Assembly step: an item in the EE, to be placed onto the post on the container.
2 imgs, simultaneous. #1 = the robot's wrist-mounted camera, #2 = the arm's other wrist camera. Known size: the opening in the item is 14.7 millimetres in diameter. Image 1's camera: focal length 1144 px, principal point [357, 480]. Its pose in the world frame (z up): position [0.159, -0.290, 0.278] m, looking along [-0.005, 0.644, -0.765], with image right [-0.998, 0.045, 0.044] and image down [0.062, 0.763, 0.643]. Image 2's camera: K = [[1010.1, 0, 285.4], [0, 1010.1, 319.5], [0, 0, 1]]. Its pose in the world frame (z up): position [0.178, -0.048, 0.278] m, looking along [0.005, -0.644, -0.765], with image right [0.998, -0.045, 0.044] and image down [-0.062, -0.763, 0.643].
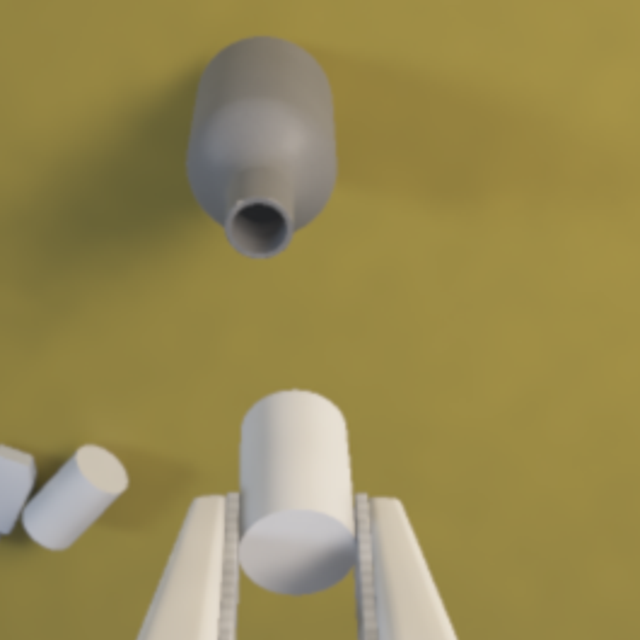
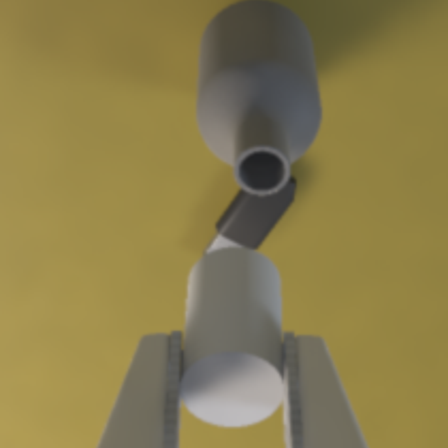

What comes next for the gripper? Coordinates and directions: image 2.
Shift the item 7 mm right and 9 mm away from the camera. Then slide it straight on.
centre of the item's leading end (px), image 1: [293, 432]
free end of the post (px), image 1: [259, 228]
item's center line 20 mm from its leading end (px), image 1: [296, 508]
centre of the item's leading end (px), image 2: [234, 283]
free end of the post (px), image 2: [262, 171]
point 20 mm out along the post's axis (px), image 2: [264, 217]
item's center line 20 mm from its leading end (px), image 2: [233, 350]
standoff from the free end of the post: 56 mm
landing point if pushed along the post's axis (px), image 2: [233, 138]
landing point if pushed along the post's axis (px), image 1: [293, 268]

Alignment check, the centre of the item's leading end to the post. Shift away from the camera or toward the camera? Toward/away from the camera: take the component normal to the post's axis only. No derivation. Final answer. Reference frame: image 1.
toward

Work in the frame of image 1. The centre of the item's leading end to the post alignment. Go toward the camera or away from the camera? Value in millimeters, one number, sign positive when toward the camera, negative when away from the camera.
9
